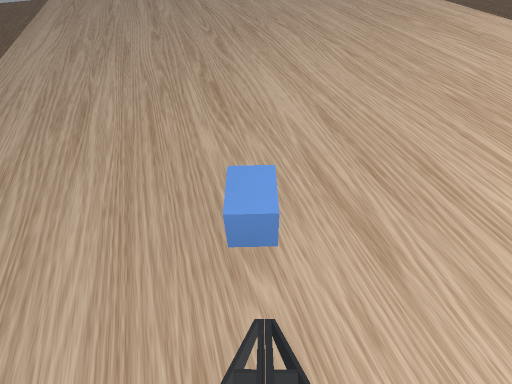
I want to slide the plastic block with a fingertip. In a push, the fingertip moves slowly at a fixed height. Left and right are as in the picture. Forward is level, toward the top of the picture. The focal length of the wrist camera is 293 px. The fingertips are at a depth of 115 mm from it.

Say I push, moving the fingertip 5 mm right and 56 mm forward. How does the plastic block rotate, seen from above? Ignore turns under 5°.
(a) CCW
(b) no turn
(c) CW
a

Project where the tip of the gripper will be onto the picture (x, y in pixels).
(271, 217)

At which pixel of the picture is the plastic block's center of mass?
(252, 205)
